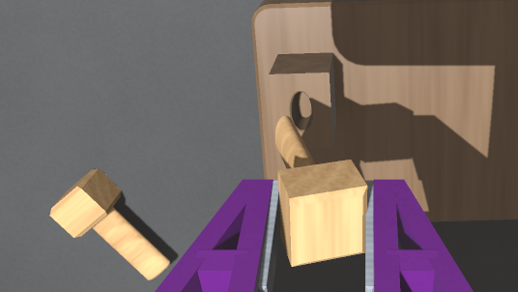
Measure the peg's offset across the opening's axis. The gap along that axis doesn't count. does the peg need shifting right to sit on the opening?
yes
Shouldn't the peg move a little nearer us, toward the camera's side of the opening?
No
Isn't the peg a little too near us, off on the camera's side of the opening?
Yes
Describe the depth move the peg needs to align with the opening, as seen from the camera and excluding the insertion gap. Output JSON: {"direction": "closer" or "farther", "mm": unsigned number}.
{"direction": "farther", "mm": 2}
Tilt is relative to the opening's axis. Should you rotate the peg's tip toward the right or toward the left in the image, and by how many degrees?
Toward the right, 18.9°
